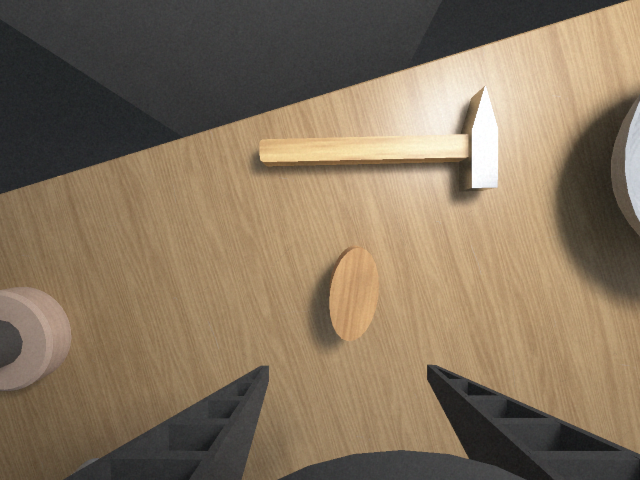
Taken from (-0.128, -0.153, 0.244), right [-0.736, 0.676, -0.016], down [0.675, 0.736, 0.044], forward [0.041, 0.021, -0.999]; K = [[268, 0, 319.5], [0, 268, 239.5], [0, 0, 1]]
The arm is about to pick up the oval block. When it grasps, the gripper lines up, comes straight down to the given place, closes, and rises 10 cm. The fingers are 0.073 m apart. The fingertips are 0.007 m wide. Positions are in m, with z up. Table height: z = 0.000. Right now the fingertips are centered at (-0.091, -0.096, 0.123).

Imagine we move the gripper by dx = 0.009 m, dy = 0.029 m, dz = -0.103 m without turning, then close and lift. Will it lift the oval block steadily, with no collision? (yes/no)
no

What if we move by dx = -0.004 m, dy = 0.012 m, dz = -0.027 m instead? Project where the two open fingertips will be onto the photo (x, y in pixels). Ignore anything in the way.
(298, 357) and (428, 356)

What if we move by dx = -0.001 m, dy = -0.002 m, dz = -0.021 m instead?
(275, 348) and (410, 347)
